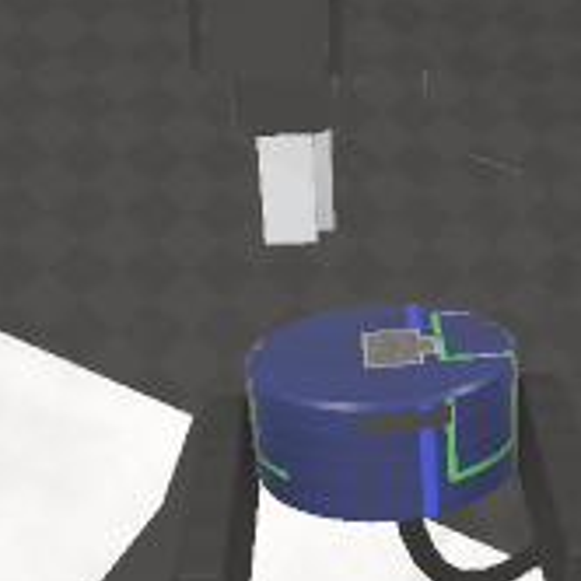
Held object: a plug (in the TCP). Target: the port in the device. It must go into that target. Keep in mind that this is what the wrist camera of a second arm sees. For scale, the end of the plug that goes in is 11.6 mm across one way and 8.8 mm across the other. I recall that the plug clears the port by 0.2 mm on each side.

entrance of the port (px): (392,347)
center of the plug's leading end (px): (292,223)
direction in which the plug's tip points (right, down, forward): [0.04, 0.77, 0.64]
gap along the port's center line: 19 mm
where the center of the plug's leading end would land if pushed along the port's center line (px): (305,354)
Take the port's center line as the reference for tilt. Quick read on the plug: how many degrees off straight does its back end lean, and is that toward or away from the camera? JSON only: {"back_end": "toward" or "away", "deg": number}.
{"back_end": "toward", "deg": 12}
